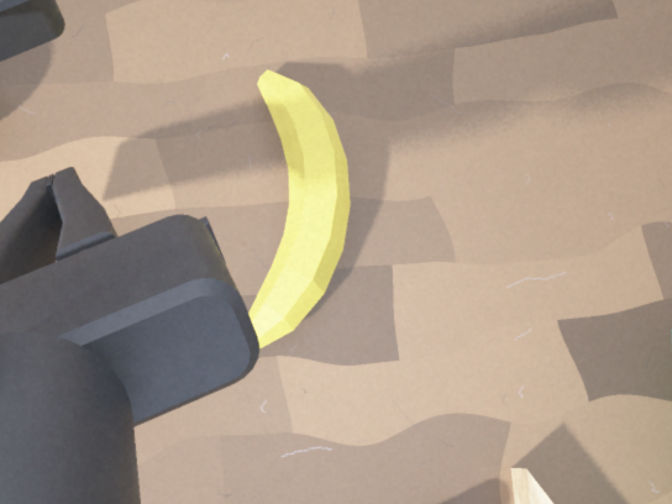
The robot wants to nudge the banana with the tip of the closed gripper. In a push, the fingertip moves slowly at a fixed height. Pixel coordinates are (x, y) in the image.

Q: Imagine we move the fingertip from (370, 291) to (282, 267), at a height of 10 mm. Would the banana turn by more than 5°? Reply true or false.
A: true
